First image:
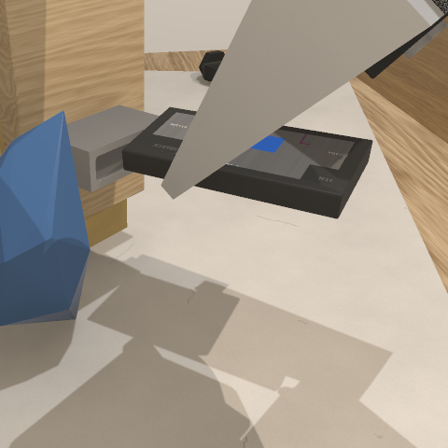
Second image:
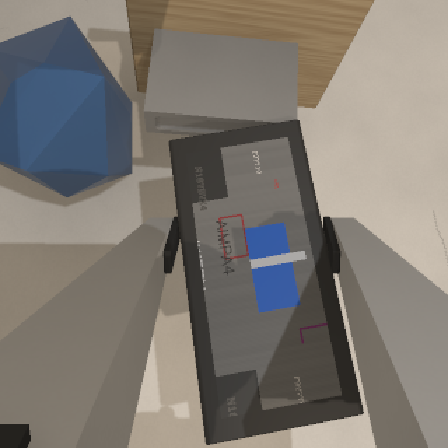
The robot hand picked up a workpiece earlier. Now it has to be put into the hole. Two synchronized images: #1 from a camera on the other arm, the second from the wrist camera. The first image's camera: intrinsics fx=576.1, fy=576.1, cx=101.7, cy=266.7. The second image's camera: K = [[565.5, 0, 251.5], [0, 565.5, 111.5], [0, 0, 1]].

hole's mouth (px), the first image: [131, 154]
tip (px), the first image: [147, 137]
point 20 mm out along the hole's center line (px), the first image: [171, 167]
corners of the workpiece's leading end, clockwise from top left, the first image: [121, 149], [170, 105], [170, 126], [123, 171]
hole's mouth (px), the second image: [219, 128]
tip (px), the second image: [234, 134]
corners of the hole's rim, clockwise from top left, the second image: [155, 116], [284, 127], [279, 139], [156, 128]
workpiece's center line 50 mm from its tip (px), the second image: [264, 309]
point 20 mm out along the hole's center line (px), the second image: [215, 190]
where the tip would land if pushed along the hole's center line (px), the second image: [235, 120]
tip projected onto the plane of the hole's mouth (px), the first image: [139, 134]
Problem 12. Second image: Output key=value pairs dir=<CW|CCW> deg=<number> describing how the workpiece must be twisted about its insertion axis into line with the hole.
dir=CW deg=7.2
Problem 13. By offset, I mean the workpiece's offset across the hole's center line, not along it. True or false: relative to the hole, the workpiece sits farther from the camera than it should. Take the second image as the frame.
False
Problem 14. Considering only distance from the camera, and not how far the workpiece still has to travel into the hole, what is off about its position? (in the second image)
It is too close to the camera
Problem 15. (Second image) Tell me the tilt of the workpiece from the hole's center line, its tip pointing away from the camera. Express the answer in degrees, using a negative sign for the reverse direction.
-1.0
